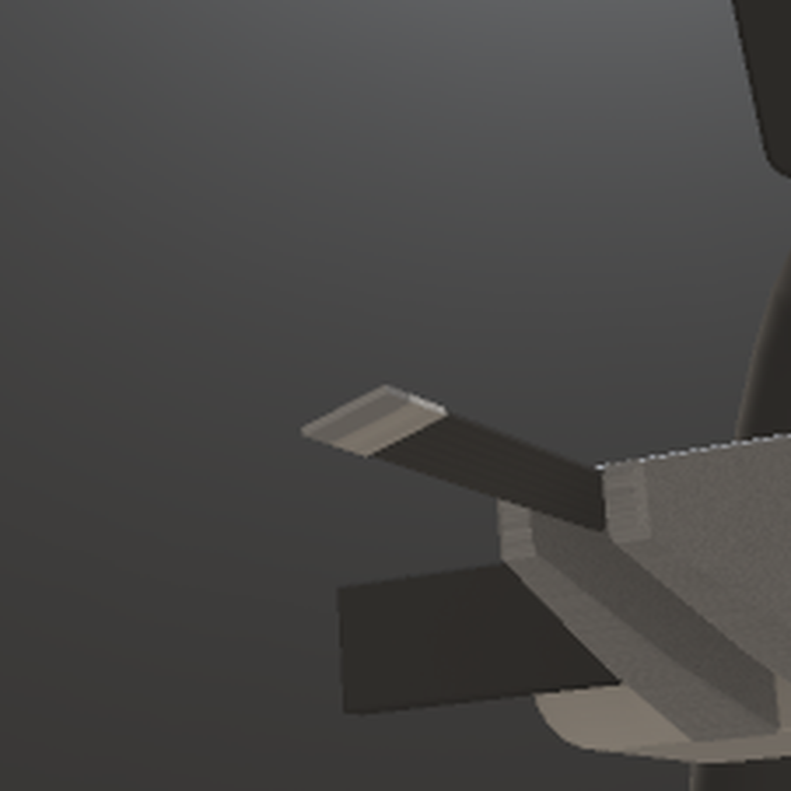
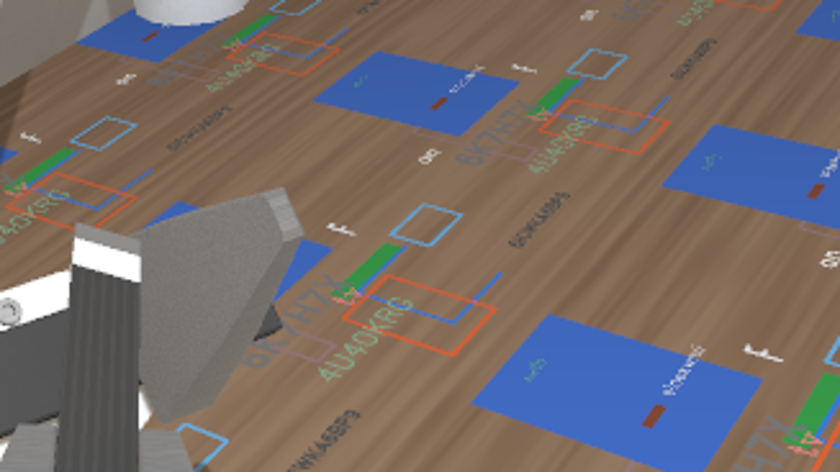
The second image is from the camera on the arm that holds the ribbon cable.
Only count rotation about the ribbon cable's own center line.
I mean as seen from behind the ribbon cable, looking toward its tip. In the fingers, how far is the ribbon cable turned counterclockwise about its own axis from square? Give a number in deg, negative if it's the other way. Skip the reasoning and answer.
-15
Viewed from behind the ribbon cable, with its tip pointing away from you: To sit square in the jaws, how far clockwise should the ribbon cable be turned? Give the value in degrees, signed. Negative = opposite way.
-15
